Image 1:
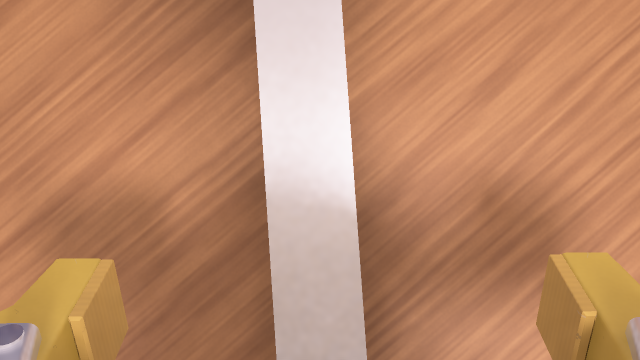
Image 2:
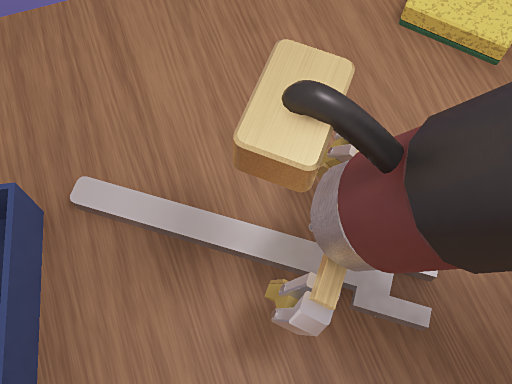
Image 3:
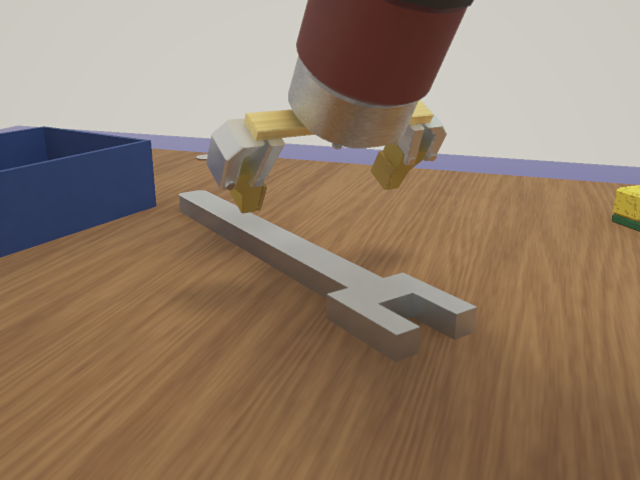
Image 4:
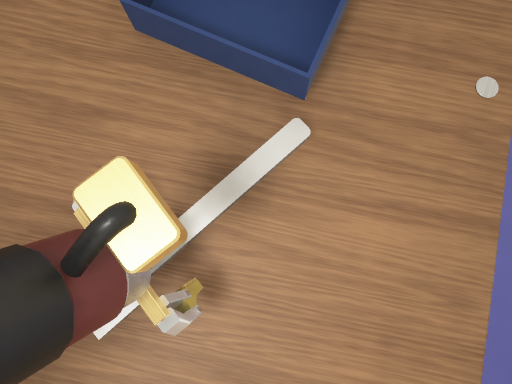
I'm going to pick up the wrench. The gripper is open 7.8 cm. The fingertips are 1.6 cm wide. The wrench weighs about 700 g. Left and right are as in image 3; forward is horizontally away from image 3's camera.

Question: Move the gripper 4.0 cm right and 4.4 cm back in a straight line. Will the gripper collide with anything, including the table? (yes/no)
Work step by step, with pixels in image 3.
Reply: Path of the gripper's tip: (319, 189) to (401, 213)
Height above the table: 5.1 cm to 5.1 cm
Nothing is in the way.
Answer: no
